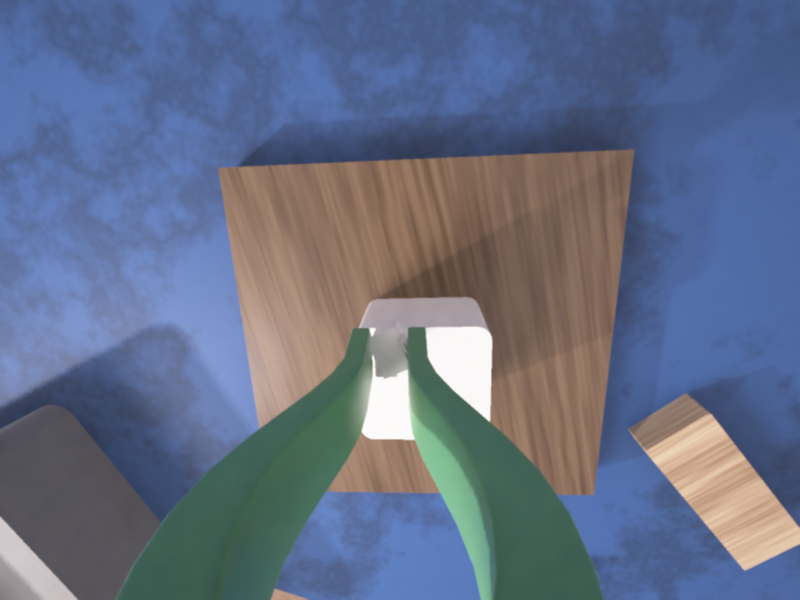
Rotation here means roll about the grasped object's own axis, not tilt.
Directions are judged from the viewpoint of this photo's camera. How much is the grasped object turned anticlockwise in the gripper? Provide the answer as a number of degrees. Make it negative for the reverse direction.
+23

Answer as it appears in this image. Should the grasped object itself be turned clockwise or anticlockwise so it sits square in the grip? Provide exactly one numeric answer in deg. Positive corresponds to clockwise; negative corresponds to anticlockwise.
+23

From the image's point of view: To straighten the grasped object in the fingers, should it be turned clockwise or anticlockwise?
clockwise

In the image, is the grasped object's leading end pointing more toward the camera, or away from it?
away
